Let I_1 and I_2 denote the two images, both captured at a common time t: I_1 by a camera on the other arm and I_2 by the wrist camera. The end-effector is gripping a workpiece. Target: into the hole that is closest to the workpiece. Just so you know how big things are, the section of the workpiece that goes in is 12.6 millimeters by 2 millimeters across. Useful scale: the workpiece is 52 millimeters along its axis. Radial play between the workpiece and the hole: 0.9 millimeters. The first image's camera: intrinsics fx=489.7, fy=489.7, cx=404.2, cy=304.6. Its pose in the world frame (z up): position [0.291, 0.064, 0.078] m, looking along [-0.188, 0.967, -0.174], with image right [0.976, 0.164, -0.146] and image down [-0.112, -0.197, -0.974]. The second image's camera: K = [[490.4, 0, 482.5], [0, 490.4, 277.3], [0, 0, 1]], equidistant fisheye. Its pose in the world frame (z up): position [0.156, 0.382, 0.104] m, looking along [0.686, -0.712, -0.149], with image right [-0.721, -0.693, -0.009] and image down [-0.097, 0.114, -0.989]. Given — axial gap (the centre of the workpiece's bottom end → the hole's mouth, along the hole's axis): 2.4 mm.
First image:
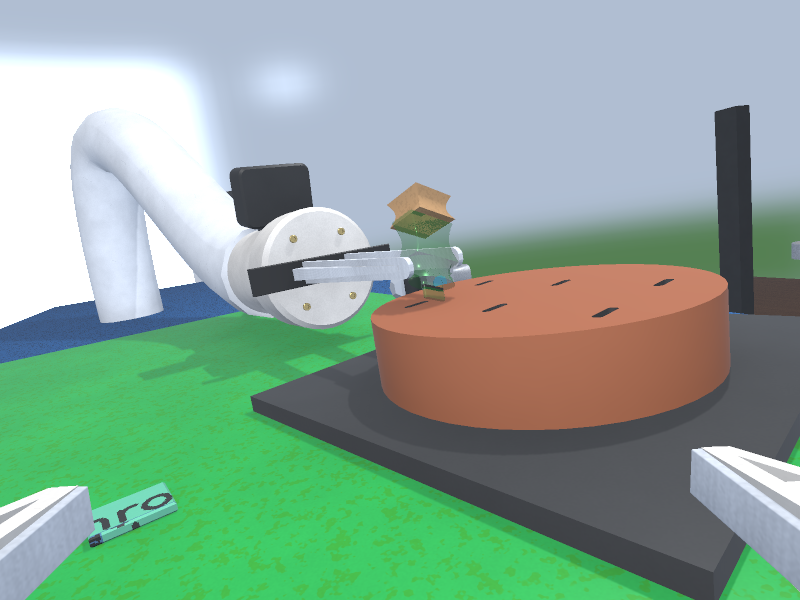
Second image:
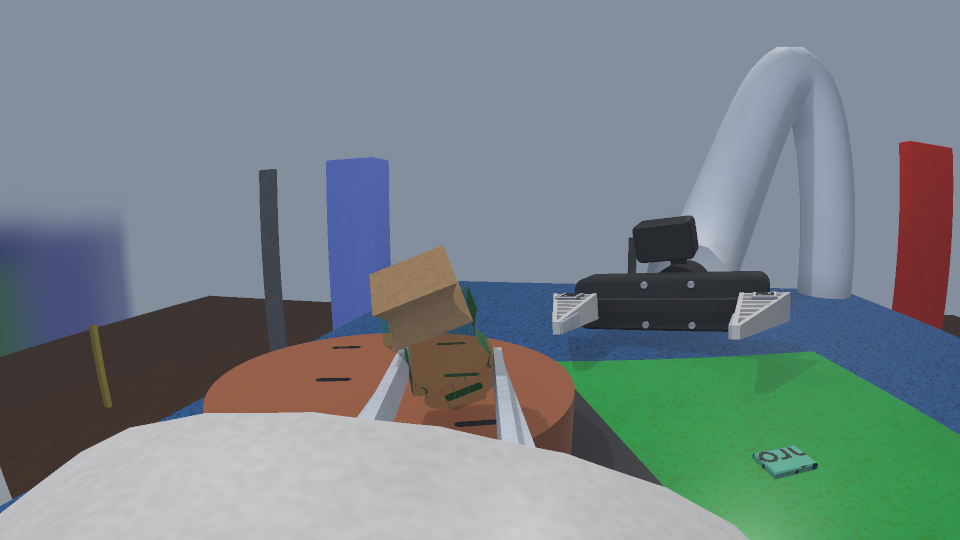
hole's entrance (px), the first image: (416, 304)
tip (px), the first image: (434, 299)
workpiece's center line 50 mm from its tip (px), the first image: (419, 203)
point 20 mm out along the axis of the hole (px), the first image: (410, 261)
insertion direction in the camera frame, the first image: [0.15, 0.97, 0.17]
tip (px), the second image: (469, 402)
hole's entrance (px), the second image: (477, 423)
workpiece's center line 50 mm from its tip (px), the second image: (412, 282)
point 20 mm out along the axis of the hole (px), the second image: (476, 362)
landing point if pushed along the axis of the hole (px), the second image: (469, 409)
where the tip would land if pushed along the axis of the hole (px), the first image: (435, 304)

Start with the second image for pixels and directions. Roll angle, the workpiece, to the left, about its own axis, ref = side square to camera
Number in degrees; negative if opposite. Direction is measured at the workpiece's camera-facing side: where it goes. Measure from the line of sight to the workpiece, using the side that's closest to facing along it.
+6

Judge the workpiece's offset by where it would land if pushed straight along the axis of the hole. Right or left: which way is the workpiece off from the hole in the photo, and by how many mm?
Left, 2.5 mm

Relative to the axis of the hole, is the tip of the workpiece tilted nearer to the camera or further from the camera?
further

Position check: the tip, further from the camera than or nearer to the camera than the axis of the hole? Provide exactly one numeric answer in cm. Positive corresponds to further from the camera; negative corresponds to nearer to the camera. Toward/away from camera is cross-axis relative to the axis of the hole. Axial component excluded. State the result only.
+1.09

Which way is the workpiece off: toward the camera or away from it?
Away from the camera, 10.9 mm.

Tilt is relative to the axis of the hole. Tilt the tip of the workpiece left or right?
Left

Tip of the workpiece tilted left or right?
Right

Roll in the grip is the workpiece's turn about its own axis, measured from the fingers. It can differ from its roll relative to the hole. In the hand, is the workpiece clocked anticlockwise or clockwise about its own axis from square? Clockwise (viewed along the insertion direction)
anticlockwise
